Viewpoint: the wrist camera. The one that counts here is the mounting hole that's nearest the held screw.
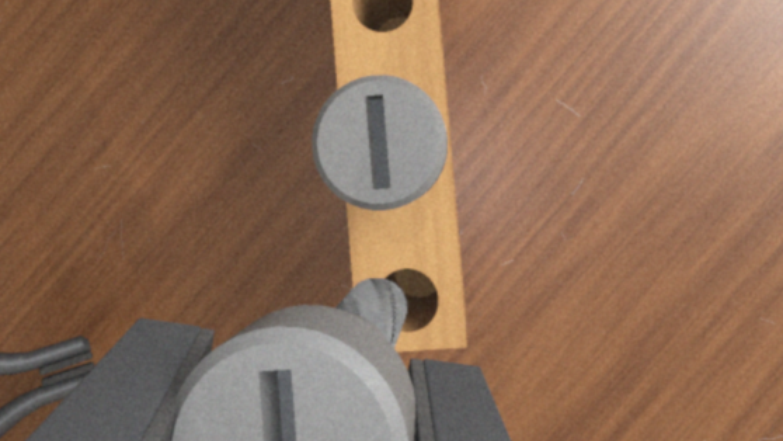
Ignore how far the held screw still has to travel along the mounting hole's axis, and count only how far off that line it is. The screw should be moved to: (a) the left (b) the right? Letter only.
b

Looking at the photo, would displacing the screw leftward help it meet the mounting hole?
No

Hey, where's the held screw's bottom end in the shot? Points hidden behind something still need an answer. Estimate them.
(376, 307)

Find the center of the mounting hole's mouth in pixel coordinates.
(407, 300)

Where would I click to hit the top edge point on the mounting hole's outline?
(407, 268)

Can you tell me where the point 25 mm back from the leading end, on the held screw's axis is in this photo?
(361, 331)

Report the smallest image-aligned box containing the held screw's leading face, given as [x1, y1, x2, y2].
[349, 279, 404, 336]

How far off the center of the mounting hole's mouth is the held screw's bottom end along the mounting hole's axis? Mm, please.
Hard to tell from nearly end-on: probably 7 to 26 mm. A look from the side would settle it.

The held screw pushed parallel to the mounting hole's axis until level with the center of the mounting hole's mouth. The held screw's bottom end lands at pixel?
(382, 298)
